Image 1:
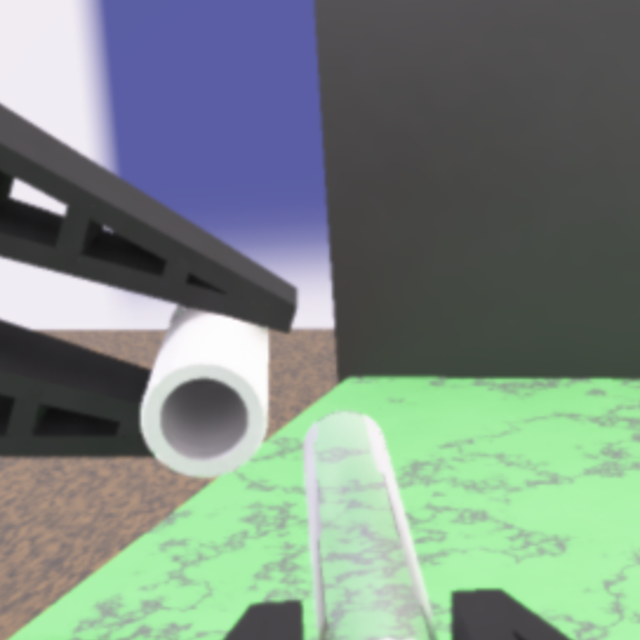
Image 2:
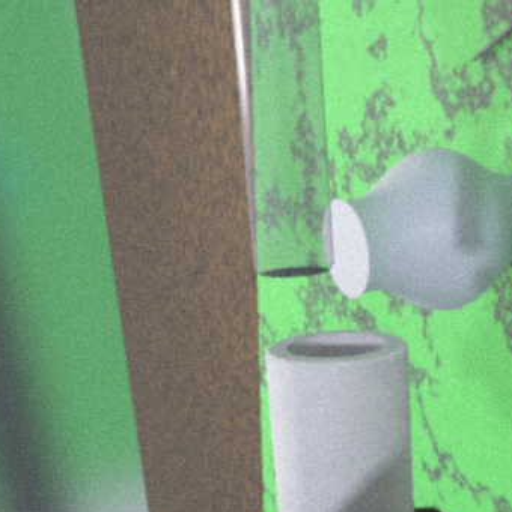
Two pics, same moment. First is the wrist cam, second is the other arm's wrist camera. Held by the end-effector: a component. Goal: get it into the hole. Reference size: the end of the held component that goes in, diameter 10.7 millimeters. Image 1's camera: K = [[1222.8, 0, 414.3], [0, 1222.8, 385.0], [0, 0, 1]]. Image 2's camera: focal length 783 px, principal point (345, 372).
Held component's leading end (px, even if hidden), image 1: (343, 447)
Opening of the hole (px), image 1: (204, 420)
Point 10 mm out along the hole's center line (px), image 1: (200, 445)
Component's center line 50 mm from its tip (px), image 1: (376, 633)
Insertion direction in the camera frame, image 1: [-0.11, -0.29, 0.95]
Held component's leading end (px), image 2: (294, 271)
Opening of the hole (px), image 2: (336, 344)
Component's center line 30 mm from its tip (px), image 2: (277, 32)
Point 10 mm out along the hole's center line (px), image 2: (331, 258)
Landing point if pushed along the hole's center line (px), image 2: (298, 317)
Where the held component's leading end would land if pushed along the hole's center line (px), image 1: (341, 431)
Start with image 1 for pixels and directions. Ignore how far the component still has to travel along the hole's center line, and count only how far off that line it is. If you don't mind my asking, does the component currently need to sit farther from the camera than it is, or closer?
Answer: closer
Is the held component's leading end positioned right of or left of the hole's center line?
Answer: Right
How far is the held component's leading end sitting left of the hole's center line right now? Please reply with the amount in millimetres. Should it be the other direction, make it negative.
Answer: -18
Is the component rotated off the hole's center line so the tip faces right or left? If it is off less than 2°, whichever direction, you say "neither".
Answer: neither
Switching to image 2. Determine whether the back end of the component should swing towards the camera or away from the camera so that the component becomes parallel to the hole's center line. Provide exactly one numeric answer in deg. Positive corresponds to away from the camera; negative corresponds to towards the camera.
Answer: 0.0
